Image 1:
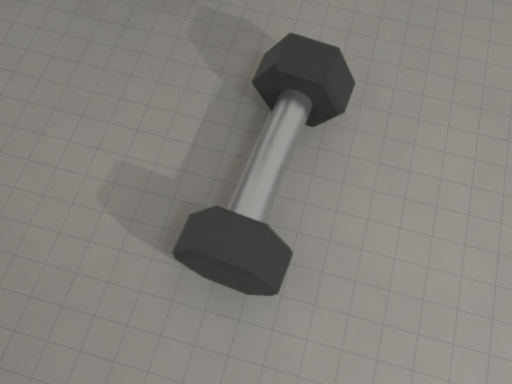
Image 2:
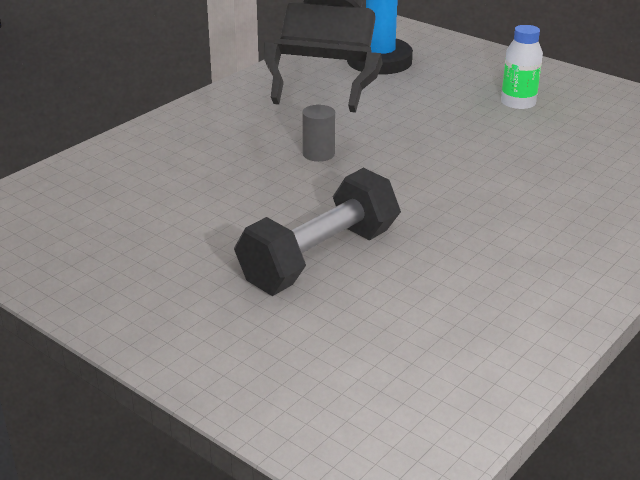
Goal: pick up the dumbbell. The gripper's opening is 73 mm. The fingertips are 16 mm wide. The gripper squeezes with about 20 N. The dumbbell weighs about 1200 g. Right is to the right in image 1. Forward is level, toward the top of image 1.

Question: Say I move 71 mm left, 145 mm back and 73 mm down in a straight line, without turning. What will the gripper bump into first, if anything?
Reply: Nothing
